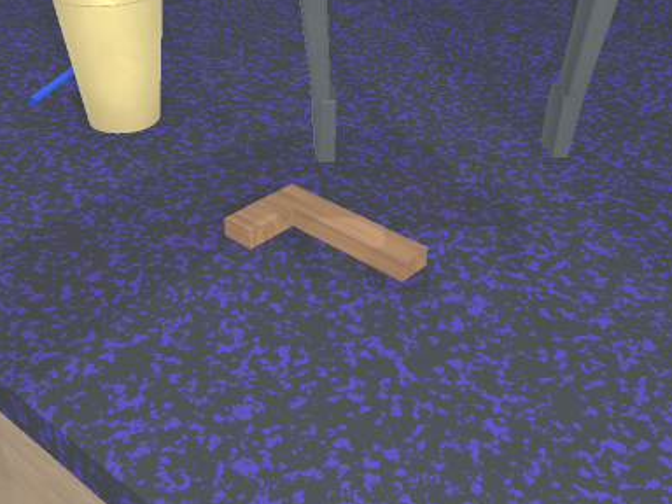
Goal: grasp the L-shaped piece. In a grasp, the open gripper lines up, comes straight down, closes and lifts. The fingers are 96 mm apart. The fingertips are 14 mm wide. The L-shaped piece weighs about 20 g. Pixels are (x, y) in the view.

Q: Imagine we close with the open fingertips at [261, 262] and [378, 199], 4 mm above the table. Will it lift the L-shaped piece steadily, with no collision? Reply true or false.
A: true
